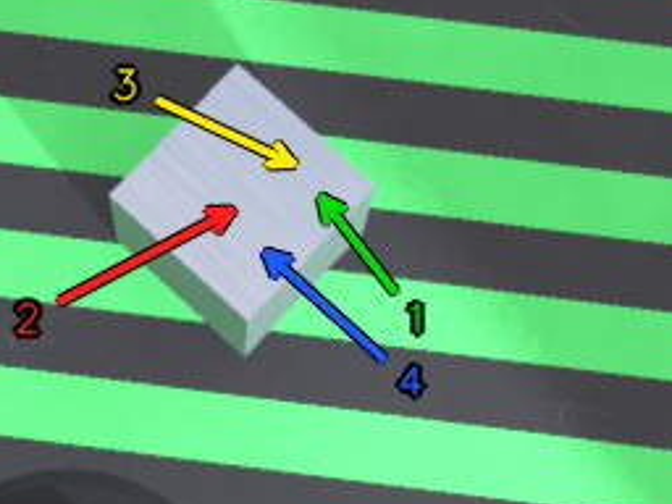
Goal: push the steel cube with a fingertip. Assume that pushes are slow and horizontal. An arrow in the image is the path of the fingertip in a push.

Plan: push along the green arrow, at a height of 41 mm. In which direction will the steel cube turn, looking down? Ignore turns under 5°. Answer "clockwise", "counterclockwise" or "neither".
counterclockwise
